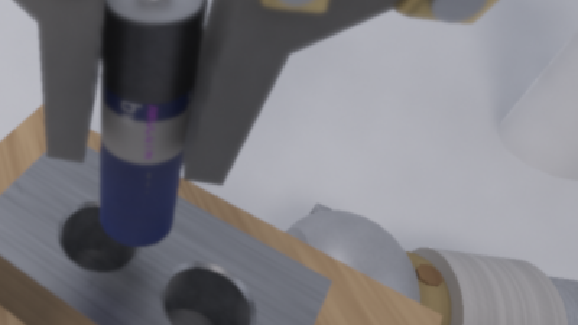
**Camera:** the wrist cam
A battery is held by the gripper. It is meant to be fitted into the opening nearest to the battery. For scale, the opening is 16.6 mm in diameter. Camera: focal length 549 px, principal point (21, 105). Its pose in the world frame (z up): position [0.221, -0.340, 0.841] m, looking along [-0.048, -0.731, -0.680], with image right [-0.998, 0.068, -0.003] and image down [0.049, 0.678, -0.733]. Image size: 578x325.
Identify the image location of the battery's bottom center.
(135, 217)
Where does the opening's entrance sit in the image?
(99, 235)
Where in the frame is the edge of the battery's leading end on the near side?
(130, 247)
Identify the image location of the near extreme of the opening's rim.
(92, 267)
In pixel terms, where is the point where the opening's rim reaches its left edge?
(62, 226)
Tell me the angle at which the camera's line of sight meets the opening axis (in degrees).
35
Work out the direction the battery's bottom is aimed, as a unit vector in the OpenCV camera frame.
[0.09, 0.74, 0.66]
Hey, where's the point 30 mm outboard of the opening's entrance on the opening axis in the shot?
(115, 138)
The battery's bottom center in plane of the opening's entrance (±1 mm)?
no
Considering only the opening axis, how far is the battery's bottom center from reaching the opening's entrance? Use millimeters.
10.8 mm
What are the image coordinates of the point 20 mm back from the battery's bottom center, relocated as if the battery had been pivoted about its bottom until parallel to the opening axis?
(151, 148)
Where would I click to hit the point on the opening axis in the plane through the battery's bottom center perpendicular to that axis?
(104, 204)
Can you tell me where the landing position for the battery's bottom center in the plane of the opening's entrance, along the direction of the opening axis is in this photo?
(128, 247)
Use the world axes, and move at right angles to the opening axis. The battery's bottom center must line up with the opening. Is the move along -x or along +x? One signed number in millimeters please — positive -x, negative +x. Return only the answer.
-5.6
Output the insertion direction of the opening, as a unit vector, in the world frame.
[0.00, 0.00, -1.00]
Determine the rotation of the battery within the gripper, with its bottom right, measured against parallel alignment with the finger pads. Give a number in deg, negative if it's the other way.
5
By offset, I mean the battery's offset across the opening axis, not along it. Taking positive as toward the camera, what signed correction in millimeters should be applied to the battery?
-1.4 mm
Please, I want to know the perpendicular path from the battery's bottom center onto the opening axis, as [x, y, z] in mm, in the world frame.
[5.6, -3.5, 0.0]
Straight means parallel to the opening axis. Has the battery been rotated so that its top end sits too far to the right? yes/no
no
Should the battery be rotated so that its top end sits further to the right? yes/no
yes
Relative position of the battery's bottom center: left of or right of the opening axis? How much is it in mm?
6.5 mm right
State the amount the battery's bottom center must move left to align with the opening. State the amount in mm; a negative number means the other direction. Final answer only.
6.5
